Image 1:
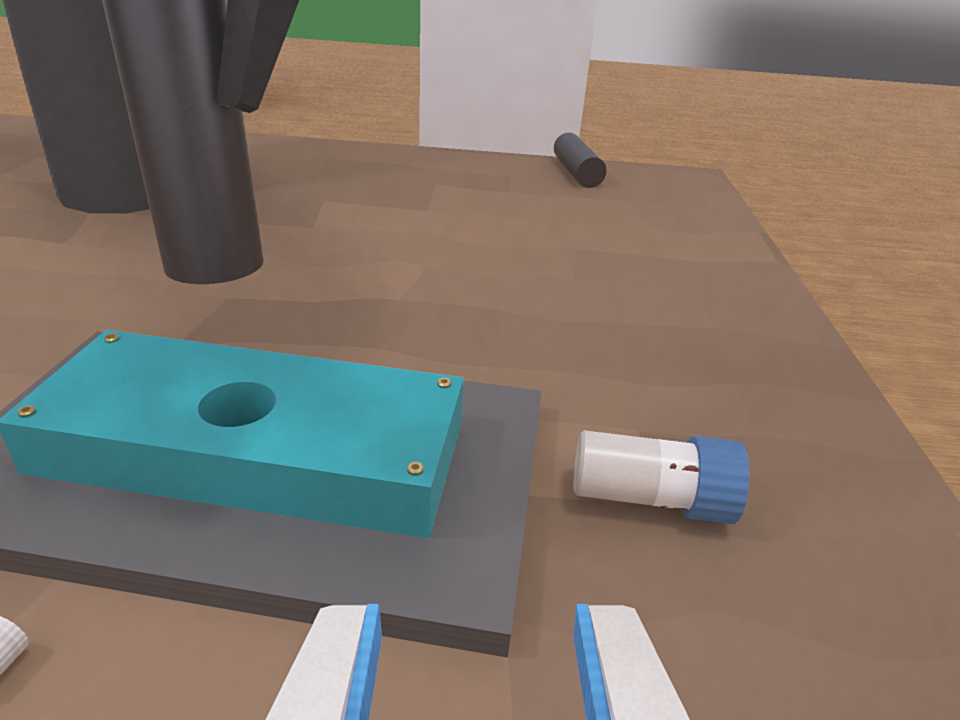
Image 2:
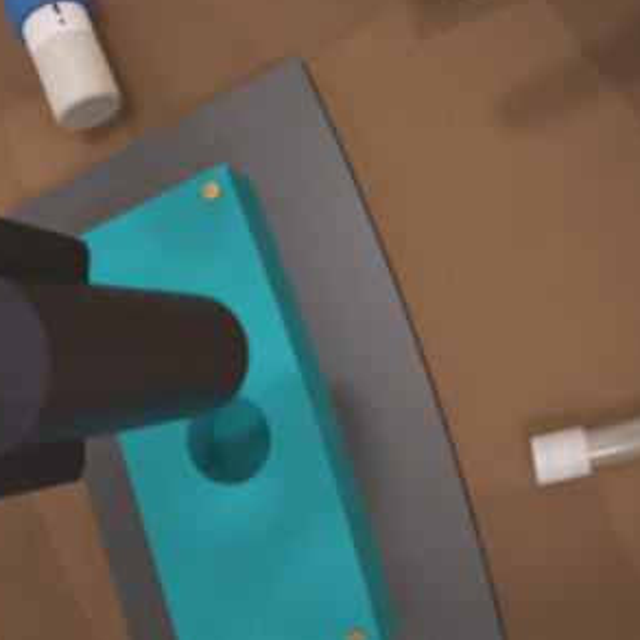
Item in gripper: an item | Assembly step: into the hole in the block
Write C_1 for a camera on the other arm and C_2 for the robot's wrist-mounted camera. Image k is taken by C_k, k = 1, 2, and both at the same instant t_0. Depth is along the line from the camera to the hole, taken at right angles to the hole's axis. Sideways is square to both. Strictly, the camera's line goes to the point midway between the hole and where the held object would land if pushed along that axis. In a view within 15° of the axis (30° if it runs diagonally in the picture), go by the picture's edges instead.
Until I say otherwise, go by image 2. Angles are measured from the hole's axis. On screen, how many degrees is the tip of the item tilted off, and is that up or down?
2°, up

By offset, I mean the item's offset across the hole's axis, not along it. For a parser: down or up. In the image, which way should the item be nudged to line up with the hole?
down

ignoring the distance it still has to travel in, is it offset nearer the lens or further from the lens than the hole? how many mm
nearer the lens, 17 mm
